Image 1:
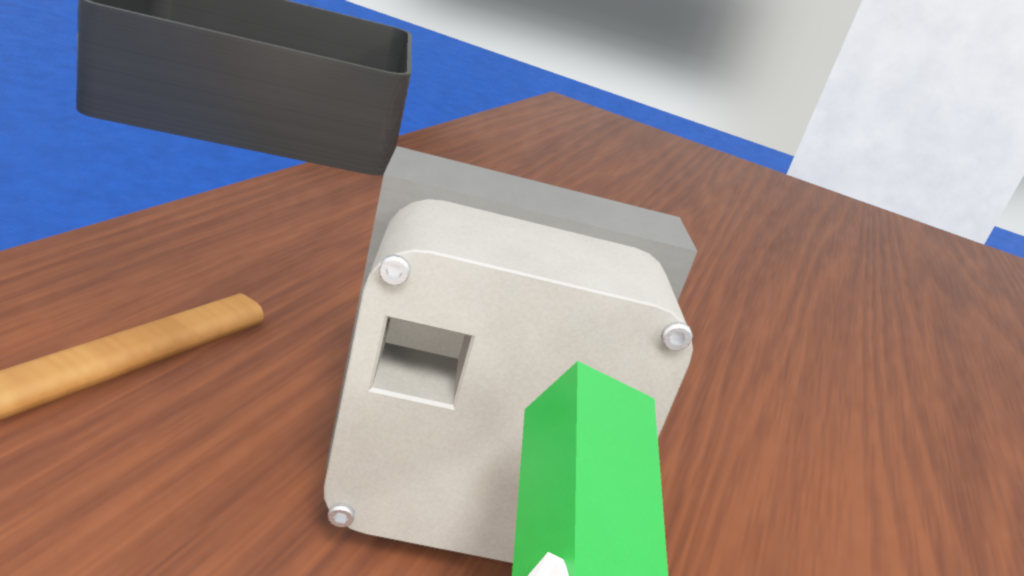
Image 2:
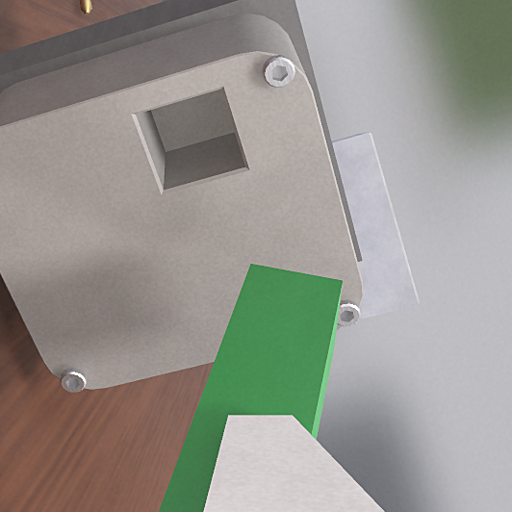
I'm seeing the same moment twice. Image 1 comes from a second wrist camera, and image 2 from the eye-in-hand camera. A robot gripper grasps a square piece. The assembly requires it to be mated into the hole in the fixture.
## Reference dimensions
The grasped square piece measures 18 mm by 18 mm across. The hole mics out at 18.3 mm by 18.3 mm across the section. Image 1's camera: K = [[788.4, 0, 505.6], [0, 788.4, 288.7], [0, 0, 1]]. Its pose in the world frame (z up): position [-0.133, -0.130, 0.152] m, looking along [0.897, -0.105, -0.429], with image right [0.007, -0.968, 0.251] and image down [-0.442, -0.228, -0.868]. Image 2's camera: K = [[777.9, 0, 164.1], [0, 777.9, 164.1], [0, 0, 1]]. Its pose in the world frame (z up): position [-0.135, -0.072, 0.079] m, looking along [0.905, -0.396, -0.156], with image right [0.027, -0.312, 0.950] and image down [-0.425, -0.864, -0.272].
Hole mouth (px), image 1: (420, 364)
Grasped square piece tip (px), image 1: (588, 403)
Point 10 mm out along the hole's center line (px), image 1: (415, 389)
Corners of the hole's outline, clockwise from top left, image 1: (387, 318), (471, 337), (452, 406), (371, 389)
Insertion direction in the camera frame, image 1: [0.01, -0.44, 0.90]
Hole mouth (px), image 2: (191, 142)
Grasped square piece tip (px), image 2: (292, 307)
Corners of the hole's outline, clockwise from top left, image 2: (135, 115), (221, 90), (245, 168), (163, 191)
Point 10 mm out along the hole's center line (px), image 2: (191, 162)
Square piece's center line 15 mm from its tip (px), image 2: (278, 359)
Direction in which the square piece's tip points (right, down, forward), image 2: [0.31, -0.49, 0.81]
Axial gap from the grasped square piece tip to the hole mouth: 18.3 mm
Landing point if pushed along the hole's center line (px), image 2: (282, 258)
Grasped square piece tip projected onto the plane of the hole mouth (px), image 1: (581, 355)
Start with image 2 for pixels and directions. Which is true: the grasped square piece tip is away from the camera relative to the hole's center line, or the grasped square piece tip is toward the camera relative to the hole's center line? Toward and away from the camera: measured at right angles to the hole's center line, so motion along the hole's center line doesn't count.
Away
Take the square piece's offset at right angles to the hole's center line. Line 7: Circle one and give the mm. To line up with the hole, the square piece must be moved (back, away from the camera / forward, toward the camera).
Forward, toward the camera, 30.7 mm
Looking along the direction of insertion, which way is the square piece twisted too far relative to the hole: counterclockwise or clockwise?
clockwise
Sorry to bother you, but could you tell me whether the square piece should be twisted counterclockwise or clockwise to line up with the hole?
Counterclockwise
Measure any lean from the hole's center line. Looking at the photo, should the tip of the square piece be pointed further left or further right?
It should be pointed further left.
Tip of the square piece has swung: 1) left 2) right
2
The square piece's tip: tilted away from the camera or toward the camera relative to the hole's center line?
Toward
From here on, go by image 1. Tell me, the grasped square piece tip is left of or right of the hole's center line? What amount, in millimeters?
34.6 mm right
